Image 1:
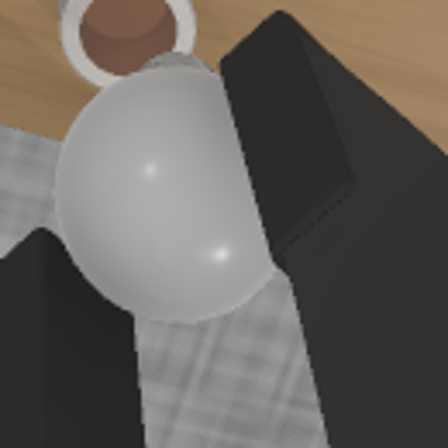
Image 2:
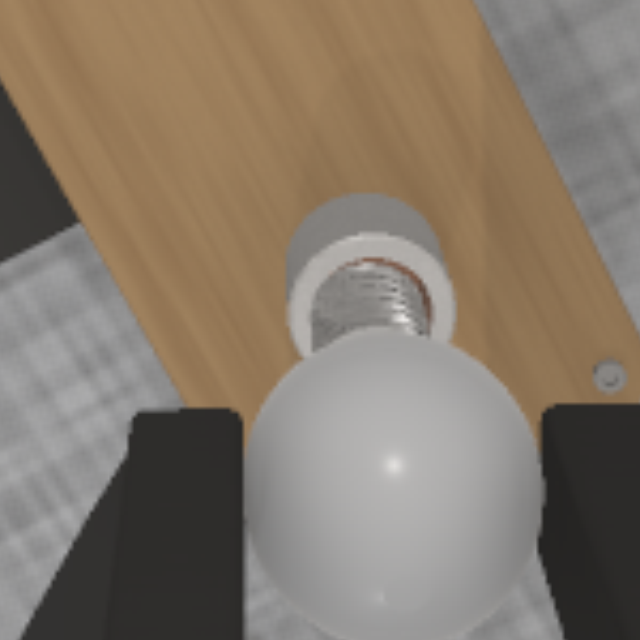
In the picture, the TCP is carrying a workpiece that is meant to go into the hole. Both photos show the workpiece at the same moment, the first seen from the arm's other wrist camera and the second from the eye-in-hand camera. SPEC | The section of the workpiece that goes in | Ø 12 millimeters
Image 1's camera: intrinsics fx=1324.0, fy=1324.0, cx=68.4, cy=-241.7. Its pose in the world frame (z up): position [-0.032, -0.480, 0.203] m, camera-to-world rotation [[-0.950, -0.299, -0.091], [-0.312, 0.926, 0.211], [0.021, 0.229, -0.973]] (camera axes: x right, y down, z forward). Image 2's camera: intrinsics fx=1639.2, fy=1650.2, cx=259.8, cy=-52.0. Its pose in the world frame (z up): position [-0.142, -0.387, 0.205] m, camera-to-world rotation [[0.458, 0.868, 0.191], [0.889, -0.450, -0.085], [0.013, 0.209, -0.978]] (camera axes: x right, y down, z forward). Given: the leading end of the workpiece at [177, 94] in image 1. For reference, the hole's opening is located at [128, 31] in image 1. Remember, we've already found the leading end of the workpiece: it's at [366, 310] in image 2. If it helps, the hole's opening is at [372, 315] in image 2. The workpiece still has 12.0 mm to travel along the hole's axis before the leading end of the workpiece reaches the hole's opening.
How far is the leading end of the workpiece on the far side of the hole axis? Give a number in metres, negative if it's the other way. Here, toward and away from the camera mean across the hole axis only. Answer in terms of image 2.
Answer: -0.0063

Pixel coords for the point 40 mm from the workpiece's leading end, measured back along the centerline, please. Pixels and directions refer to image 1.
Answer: [174, 249]

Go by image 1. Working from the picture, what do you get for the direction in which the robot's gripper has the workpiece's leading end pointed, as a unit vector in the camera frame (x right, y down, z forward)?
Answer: [0.09, -0.13, 0.99]

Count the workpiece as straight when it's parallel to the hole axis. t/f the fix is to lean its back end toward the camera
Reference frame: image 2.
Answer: true

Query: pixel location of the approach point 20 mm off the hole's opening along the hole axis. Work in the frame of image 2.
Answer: [388, 402]

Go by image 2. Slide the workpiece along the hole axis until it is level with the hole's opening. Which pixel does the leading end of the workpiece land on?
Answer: [358, 263]

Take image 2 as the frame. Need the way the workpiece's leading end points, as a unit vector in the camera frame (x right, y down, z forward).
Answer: [-0.02, -0.35, 0.94]

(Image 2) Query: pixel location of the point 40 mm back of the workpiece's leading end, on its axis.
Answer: [406, 591]

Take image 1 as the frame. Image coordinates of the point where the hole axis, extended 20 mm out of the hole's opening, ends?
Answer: [139, 102]

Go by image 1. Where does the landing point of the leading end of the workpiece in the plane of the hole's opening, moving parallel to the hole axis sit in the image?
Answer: [168, 52]

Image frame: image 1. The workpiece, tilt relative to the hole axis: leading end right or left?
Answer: Right

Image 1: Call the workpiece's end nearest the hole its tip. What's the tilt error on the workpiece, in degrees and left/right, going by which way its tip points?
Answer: 5° right
